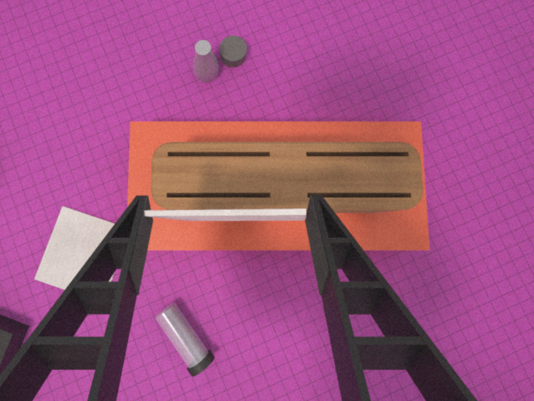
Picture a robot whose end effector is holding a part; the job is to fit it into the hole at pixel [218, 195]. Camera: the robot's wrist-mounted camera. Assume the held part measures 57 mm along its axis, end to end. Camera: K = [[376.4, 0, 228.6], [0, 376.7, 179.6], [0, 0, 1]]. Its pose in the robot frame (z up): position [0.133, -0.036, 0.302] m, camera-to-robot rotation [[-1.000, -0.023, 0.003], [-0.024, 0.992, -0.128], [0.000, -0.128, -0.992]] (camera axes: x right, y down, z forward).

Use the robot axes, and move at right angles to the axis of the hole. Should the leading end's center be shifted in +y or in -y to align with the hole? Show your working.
Move right ≈ -14.6 mm, along [-1.00, -0.02, 0.00]
Move down in the image ≈ -14.2 mm, along [-0.02, 1.00, 0.00]
y: -14.6 × -0.02 + -14.2 × 1.0 = -13.9 mm
So: -y
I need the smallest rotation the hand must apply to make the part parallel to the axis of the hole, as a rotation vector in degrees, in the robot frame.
[0, -11, 0]
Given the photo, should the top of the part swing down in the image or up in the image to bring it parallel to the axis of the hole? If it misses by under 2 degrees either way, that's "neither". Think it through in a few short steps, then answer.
Leading end at (245, 218)
50 mm back along its center line: (225, 213)
If it were straight, that would be at (251, 215)
The difference has a component of 1.5 px up in the image
At about 2.67 px/mm, that's 1.5 / 2.67 = 0.6 mm
Its top leans asin(0.6 / 50) = 1° that way, so its leading end points down in the image
So: neither
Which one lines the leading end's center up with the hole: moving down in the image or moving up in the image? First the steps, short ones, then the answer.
Leading end at (245, 218), hole at (218, 195)
Gap along the axis ≈ 26.5 mm
Pushed straight in, it lands at (243, 219)
Its miss has a component of 24.5 px down in the image
Scale that way ≈ 1.73 px/mm
Offset = 24.5 / 1.73 = 14.2 mm
So: up
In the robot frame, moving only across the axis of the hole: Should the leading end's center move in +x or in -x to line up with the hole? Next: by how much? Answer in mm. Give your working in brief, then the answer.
Move right ≈ -14.6 mm, along [-1.00, -0.02, 0.00]
Move down in the image ≈ -14.2 mm, along [-0.02, 1.00, 0.00]
x: -14.6 × -1.0 + -14.2 × -0.02 = 14.9 mm
So: +x, 14.9 mm
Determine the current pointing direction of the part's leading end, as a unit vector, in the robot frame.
[-0.20, 0.01, -0.98]
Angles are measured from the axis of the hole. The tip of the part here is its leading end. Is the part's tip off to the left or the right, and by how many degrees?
The right, 11°
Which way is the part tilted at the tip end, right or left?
Right
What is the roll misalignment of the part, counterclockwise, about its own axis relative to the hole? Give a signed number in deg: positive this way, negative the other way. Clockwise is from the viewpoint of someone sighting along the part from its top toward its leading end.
0
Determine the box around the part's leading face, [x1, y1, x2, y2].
[189, 215, 304, 221]
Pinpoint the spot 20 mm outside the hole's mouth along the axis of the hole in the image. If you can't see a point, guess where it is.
(217, 191)
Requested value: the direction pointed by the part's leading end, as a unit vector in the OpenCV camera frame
[0.20, 0.14, 0.97]
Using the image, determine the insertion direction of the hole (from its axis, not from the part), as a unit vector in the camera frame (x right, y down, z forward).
[0.00, 0.13, 0.99]
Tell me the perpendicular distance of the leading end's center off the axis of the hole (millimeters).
20.3 mm
